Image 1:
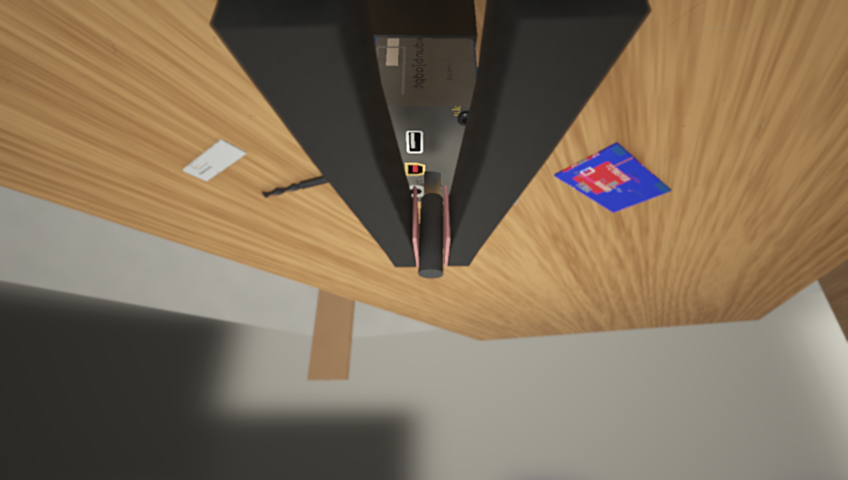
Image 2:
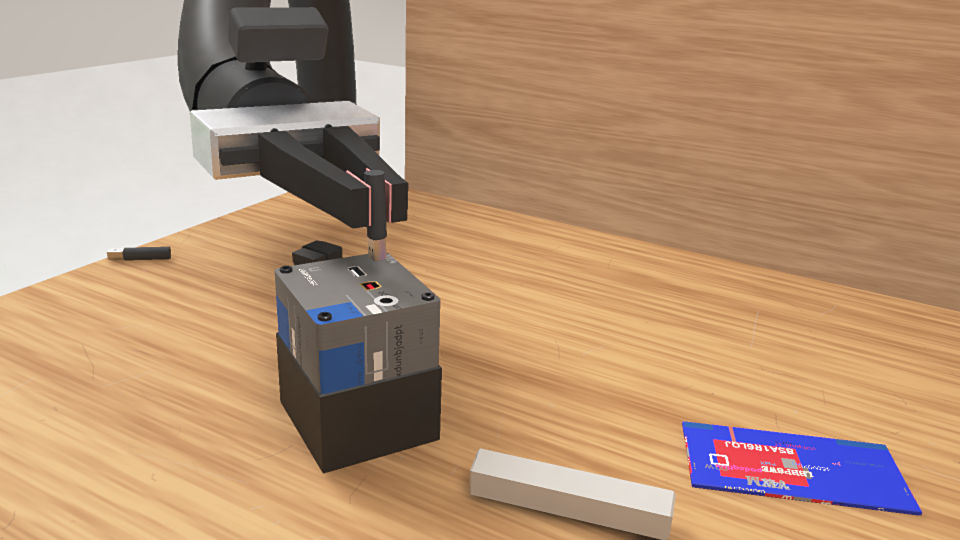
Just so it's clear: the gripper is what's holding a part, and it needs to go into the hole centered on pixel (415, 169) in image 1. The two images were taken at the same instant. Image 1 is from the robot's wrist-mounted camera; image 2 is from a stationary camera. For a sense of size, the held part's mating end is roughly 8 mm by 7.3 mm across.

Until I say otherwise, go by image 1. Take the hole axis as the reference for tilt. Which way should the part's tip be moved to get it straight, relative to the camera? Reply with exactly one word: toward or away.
toward

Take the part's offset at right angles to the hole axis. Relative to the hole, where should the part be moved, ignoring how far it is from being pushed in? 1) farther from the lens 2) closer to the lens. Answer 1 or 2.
1

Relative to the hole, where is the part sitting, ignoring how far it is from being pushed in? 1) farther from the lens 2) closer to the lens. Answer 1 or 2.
2

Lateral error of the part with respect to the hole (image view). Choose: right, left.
Right
